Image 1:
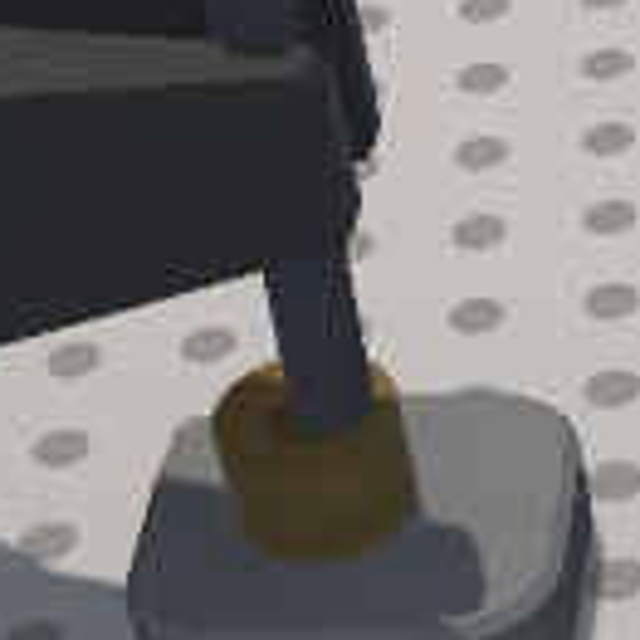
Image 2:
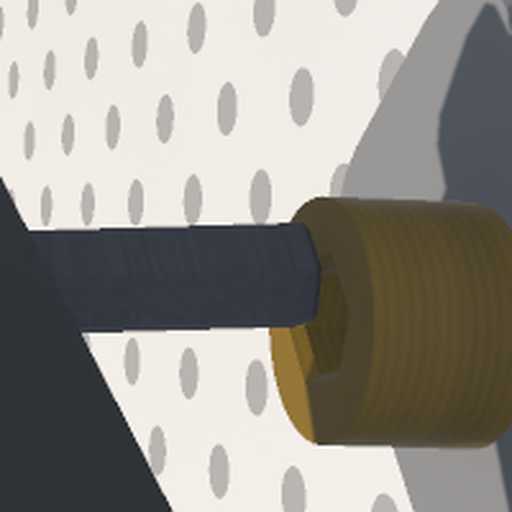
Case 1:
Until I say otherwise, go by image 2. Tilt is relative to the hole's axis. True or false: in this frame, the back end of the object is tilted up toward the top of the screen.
False

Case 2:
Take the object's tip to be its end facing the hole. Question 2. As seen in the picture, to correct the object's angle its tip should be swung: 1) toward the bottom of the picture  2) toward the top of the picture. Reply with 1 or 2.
1

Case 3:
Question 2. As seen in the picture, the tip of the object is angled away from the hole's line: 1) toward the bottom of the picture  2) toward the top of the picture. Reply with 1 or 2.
2

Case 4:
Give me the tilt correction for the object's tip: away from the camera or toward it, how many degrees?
Away from the camera, 4°

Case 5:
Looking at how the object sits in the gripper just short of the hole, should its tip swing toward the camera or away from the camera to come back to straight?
Its tip should swing 4° away from the camera.

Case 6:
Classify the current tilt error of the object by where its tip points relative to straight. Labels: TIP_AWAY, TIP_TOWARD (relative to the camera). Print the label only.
TIP_TOWARD

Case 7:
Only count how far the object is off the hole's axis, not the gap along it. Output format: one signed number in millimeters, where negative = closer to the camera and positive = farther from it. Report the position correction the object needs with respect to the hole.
-0.8

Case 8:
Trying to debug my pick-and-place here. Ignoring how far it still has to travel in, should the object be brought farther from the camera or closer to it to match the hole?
Closer

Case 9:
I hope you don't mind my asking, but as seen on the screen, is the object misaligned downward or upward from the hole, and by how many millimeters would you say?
Upward, 2.3 mm

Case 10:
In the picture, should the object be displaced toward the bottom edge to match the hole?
Yes

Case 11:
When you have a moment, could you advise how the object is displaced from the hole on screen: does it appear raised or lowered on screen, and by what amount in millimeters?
Raised, 2.3 mm
